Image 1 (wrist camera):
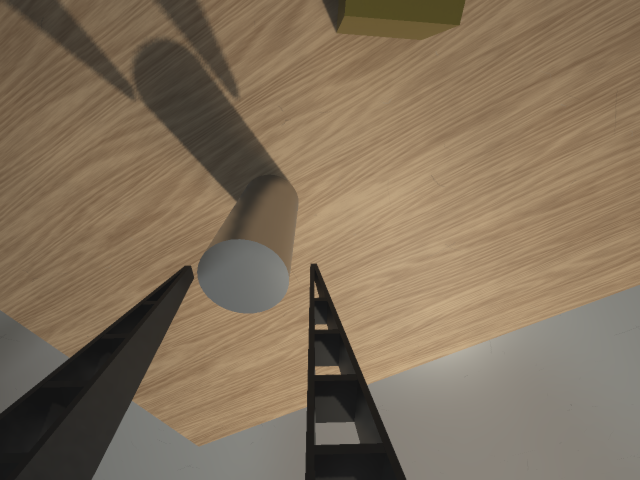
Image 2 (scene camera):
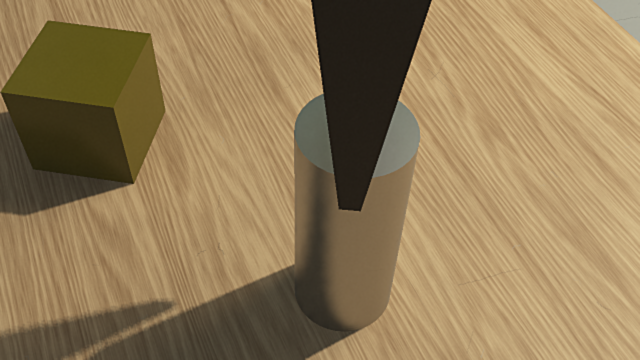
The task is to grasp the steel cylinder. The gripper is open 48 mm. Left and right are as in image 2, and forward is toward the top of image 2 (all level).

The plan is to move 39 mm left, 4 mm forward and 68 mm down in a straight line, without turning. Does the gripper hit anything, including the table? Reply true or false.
false
